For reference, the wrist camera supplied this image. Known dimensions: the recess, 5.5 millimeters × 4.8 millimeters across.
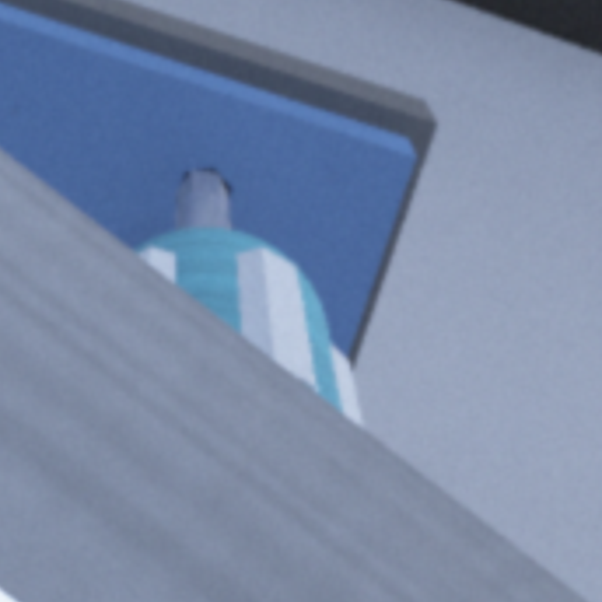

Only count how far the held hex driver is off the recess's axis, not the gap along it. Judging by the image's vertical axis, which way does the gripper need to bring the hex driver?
Down

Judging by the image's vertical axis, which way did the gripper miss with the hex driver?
Up

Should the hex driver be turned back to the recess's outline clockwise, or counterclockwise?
counterclockwise
